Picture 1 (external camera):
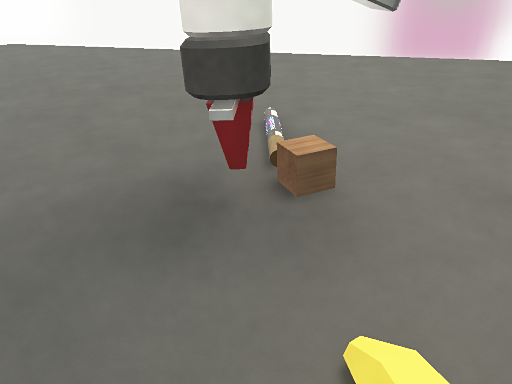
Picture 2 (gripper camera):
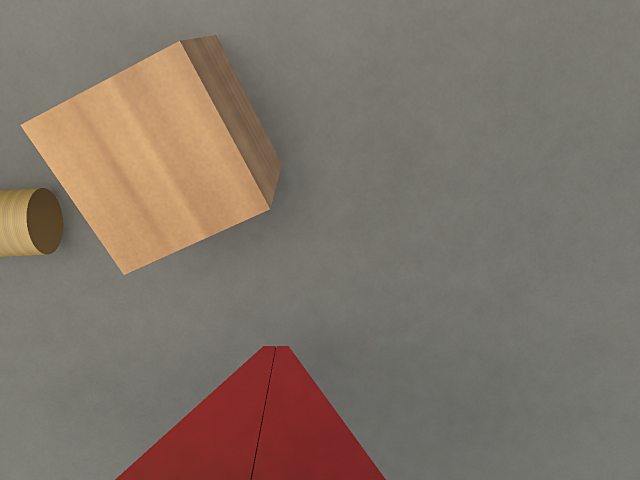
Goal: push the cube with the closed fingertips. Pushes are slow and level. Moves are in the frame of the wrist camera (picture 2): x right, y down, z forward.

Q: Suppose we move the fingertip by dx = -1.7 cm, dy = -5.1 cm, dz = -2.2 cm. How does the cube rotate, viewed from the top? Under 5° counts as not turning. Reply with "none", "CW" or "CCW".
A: CCW
